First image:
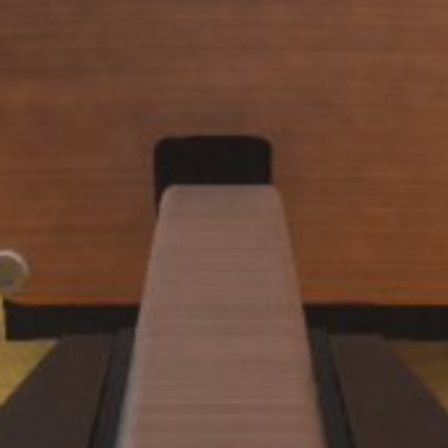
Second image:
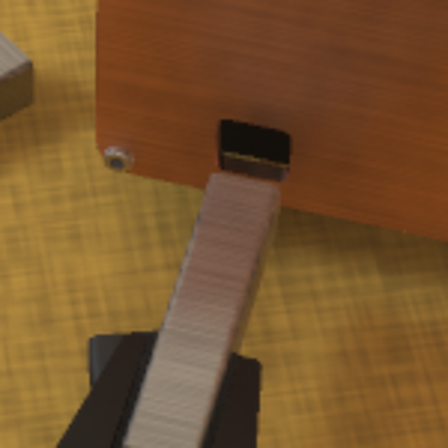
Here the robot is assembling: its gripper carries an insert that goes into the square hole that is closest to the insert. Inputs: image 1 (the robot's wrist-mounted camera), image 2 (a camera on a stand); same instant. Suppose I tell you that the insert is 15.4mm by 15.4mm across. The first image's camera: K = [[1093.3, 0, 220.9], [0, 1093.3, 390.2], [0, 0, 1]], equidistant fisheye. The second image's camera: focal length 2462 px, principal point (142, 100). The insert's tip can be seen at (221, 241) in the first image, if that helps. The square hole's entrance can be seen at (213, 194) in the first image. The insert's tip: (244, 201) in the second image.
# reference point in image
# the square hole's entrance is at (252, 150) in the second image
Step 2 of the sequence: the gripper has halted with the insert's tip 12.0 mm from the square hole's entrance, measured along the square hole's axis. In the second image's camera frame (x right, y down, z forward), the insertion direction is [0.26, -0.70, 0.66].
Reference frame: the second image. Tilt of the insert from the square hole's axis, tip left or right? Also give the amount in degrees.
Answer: 0 deg
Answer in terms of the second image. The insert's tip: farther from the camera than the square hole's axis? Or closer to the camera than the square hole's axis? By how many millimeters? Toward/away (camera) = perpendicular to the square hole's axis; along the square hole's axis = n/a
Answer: 3.0 mm farther
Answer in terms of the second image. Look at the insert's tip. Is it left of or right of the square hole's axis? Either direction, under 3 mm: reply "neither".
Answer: neither
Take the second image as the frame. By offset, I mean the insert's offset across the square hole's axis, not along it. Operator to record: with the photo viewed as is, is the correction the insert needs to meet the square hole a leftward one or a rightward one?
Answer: Leftward
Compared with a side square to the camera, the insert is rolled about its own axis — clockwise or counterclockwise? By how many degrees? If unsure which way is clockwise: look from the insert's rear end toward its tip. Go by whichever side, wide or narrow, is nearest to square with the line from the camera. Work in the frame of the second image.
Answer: 9 deg counterclockwise
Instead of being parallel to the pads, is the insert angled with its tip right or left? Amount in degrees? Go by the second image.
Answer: 0 deg
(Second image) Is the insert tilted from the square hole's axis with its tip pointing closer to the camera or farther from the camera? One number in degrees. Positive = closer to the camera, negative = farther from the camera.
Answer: 0
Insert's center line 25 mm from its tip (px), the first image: (221, 310)
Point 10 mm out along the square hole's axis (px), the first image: (213, 213)
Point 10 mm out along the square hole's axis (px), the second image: (242, 184)
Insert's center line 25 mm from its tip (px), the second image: (216, 289)
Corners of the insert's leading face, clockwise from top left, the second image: (210, 170), (280, 185), (276, 232), (208, 217)
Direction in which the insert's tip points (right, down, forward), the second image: [0.26, -0.70, 0.66]
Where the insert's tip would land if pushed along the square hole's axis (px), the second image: (256, 161)
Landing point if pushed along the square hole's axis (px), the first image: (221, 216)
